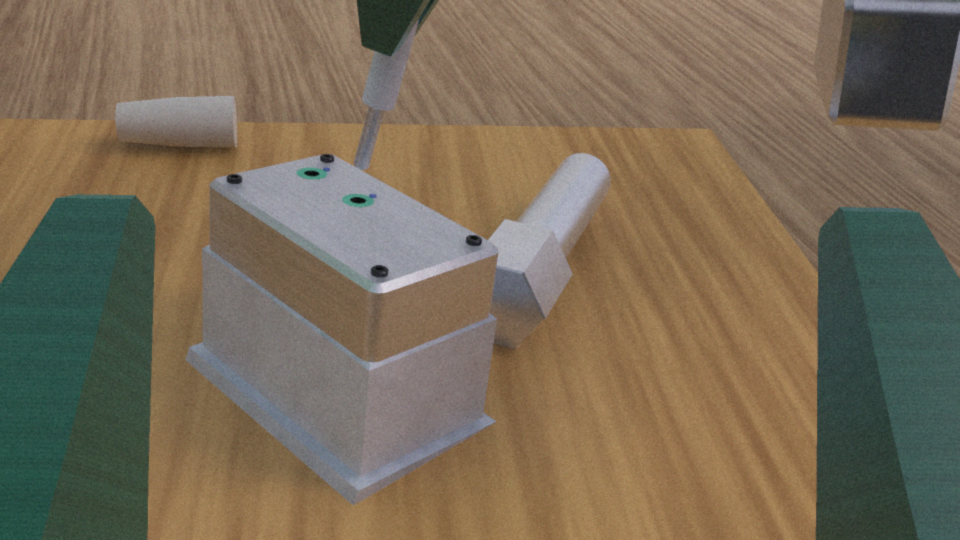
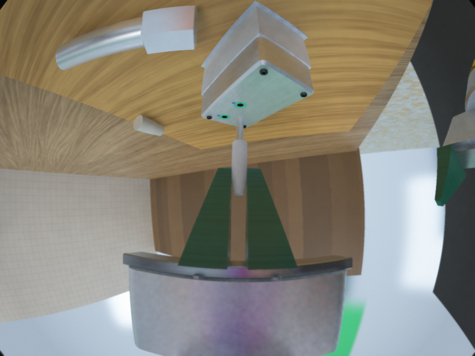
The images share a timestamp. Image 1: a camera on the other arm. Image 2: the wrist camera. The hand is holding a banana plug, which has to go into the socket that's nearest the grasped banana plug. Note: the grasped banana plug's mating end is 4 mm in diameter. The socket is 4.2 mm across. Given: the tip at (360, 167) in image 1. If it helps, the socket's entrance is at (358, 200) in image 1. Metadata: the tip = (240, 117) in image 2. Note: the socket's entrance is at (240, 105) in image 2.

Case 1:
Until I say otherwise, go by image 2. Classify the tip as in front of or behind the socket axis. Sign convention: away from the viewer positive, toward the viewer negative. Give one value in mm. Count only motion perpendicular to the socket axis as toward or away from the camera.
0

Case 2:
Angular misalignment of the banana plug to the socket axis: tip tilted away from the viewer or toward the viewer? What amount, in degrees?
away, 11°

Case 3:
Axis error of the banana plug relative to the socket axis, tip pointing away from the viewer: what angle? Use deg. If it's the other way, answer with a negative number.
11
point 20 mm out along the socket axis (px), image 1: (363, 127)
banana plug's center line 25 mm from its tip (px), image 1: (385, 77)
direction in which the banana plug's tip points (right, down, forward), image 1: [-0.30, 0.83, 0.47]
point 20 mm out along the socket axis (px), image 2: (240, 134)
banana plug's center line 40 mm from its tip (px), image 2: (239, 180)
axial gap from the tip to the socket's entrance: 9 mm
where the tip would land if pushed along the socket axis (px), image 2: (240, 105)
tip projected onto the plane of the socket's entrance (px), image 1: (358, 200)
